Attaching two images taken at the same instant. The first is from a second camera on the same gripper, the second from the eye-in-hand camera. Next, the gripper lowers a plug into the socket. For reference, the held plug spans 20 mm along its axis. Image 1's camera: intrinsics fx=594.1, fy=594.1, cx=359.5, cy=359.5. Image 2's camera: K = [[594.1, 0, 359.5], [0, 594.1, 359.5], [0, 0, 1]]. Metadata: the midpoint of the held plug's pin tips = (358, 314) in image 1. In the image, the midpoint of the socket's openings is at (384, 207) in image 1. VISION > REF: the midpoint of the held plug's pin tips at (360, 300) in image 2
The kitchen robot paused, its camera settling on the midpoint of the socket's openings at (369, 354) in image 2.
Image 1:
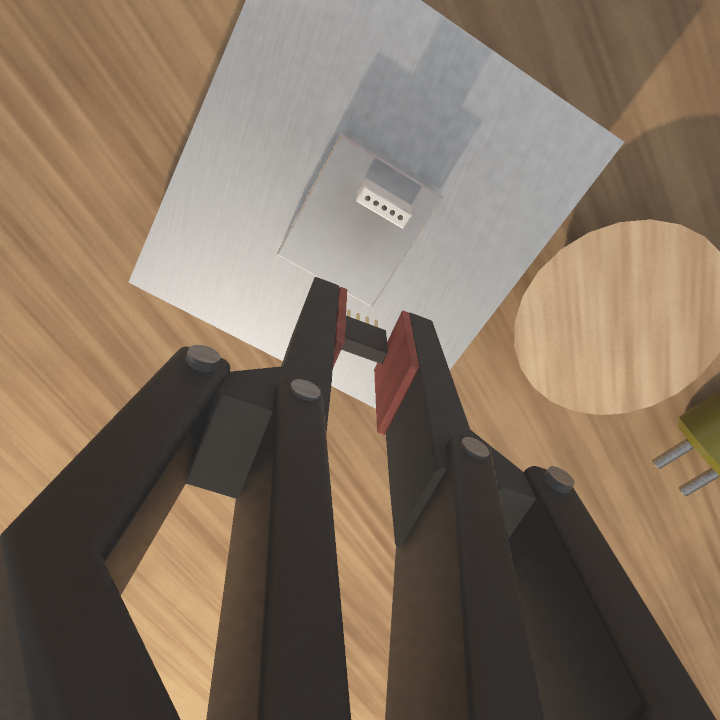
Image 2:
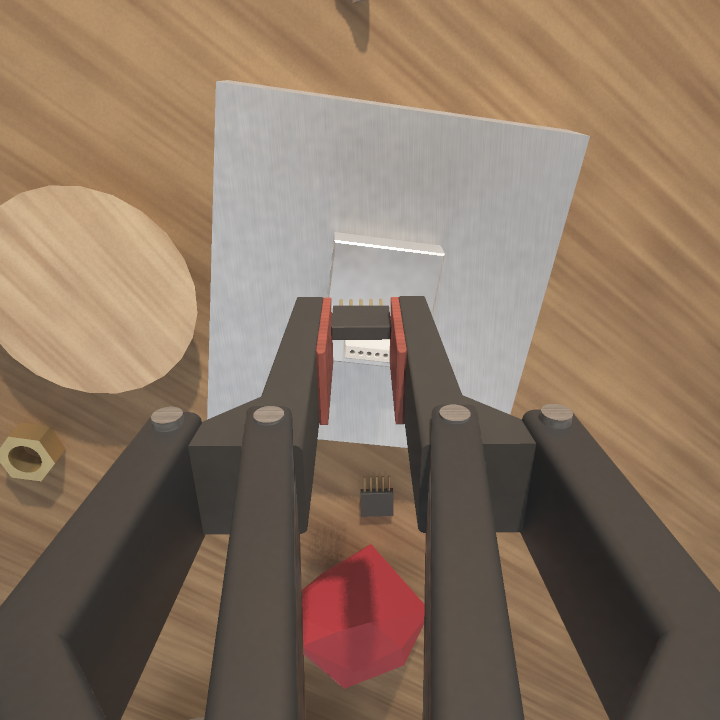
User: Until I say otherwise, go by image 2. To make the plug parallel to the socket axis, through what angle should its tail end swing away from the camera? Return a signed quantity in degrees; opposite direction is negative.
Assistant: -1.4

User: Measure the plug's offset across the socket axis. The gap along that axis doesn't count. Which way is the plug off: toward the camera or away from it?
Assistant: Toward the camera, 24 mm.

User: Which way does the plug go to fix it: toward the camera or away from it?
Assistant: Away from the camera, 24 mm.

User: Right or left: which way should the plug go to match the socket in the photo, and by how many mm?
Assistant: Right, 1 mm

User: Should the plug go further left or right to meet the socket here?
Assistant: right

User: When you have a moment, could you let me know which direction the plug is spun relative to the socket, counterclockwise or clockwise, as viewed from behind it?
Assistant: Counterclockwise

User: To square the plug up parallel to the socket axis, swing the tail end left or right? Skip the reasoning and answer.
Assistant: right

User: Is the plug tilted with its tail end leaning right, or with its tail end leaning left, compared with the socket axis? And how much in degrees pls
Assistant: left, 1.6°

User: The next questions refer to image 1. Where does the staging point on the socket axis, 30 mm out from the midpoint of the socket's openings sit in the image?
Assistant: (384, 242)

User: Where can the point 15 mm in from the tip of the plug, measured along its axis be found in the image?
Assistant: (357, 339)

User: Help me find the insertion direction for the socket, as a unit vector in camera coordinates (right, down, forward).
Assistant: [0.03, -0.48, 0.88]

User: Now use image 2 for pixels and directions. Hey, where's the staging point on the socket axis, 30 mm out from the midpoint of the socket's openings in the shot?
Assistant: (373, 404)

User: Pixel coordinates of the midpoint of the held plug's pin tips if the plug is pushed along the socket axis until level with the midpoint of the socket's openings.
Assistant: (359, 278)

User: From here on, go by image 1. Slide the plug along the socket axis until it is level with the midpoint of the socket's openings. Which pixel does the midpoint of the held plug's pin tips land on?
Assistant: (360, 288)

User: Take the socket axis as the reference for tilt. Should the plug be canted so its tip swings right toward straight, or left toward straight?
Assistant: Right

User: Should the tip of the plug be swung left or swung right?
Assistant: It should be swung right.

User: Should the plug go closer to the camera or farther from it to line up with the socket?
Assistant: Closer

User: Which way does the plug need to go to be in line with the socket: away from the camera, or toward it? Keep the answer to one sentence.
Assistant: It needs to go toward the camera.
